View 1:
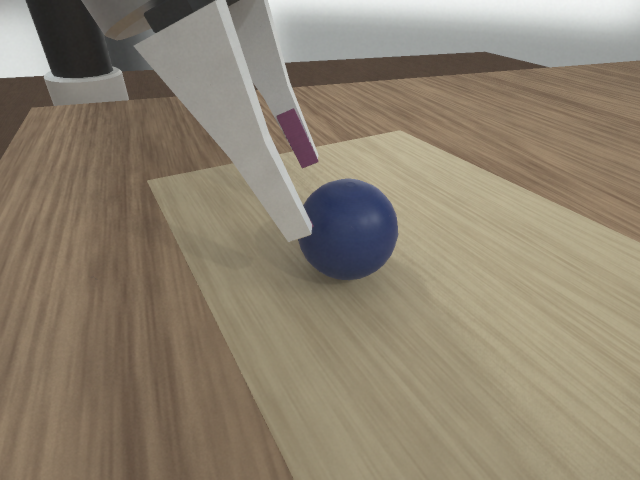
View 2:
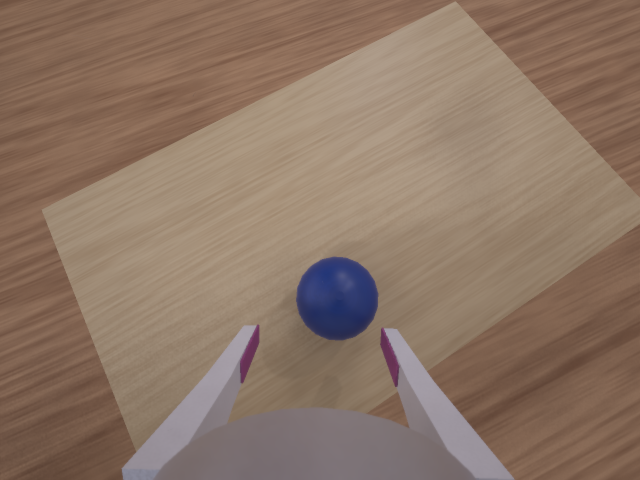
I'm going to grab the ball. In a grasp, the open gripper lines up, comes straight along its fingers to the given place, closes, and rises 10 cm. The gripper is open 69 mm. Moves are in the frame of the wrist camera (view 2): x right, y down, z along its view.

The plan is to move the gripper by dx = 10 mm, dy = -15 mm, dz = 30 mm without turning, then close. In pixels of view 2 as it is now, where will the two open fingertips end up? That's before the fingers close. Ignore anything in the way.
(284, 296) and (386, 298)

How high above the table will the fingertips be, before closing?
15 mm

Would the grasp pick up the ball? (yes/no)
yes

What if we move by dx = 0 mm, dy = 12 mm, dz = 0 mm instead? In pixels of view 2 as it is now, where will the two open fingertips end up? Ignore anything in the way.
(259, 355) and (380, 358)

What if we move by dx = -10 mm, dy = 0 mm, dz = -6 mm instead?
(238, 336) and (364, 339)

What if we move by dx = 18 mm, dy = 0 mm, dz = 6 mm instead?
(291, 329) and (408, 332)

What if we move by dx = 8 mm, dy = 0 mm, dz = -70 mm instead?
(237, 407) and (456, 413)

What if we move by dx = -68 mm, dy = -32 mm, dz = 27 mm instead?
(165, 272) and (269, 274)
